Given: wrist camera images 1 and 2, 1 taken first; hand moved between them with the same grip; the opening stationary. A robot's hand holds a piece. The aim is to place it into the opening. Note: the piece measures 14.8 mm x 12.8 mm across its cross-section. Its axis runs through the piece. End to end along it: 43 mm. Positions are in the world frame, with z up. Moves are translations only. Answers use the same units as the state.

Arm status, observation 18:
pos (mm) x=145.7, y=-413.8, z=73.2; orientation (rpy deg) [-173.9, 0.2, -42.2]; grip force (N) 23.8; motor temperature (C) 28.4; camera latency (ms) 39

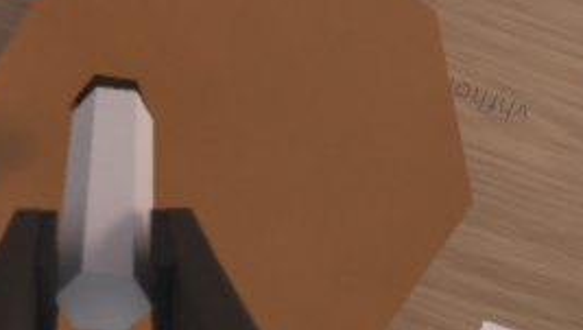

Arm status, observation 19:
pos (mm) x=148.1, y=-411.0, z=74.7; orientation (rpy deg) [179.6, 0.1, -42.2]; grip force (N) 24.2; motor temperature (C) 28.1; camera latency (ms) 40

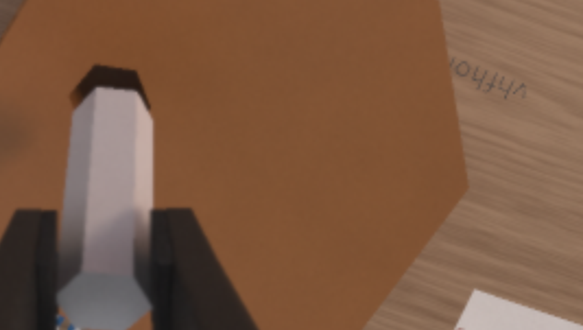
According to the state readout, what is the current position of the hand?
x=148.1, y=-411.0, z=74.7
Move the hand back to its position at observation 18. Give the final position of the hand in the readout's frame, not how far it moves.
x=145.7, y=-413.8, z=73.2
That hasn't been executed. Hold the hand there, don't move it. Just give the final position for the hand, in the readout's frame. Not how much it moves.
x=148.1, y=-411.0, z=74.7
